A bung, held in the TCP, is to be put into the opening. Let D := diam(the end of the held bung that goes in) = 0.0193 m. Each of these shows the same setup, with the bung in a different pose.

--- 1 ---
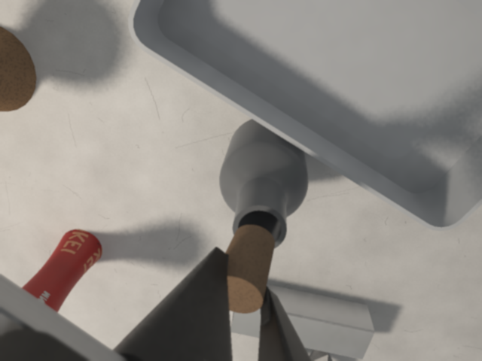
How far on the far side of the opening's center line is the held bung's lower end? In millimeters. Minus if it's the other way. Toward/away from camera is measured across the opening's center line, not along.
-1.1
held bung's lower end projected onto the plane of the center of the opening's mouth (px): [255, 227]
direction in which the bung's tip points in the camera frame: [0.26, -0.57, 0.78]

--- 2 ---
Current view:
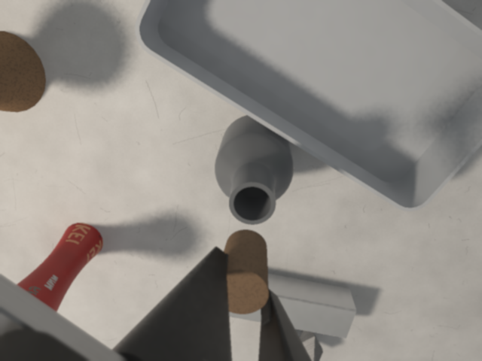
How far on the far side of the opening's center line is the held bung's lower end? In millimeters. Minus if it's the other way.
1.8
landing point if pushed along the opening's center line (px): [249, 206]
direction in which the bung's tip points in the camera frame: [0.09, -0.41, 0.91]

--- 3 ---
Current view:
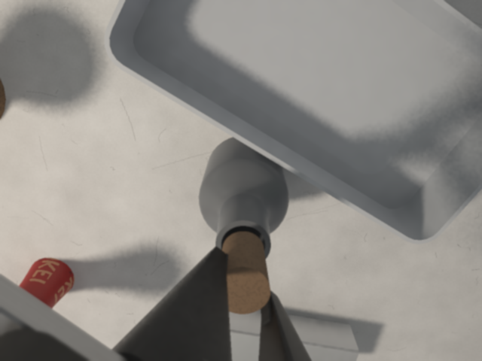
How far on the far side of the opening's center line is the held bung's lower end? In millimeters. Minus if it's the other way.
0.1
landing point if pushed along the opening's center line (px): [243, 245]
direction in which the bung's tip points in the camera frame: [0.01, -0.35, 0.94]

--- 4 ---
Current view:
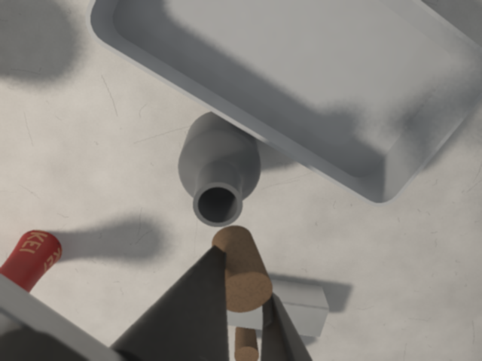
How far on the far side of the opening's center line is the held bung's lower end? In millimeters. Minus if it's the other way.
3.2
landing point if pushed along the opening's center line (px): [231, 211]
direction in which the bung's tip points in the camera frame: [-0.18, -0.50, 0.85]

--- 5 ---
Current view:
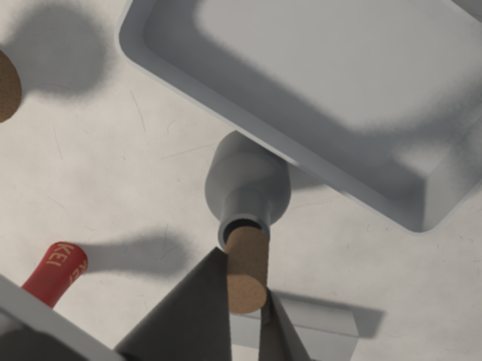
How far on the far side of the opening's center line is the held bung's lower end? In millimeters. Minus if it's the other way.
-4.9
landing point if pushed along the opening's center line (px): [249, 228]
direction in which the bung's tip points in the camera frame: [0.14, -0.50, 0.86]

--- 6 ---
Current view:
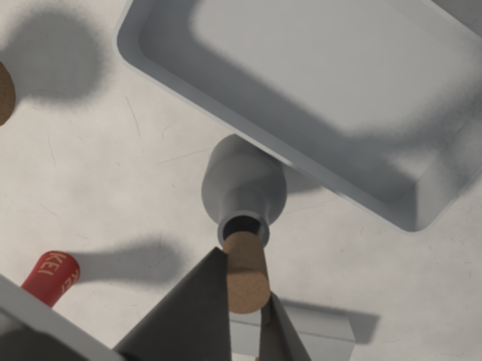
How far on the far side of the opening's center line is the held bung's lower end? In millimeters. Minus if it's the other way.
0.0
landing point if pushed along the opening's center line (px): [243, 234]
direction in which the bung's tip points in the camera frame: [0.01, -0.35, 0.94]

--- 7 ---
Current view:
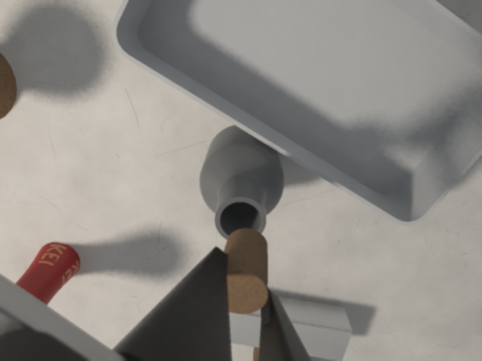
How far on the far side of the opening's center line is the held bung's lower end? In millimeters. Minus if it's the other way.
2.1
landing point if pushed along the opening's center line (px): [247, 224]
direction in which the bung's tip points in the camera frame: [0.11, -0.44, 0.89]

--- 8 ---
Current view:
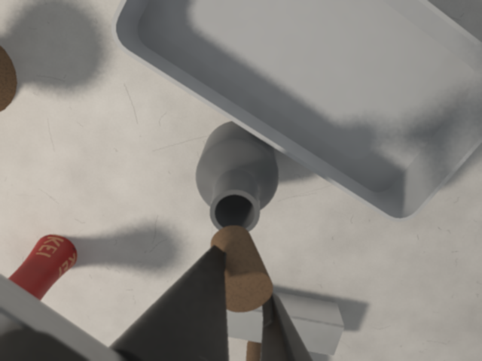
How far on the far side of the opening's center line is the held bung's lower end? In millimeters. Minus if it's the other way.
1.8
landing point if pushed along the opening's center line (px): [233, 216]
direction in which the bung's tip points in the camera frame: [-0.21, -0.49, 0.85]
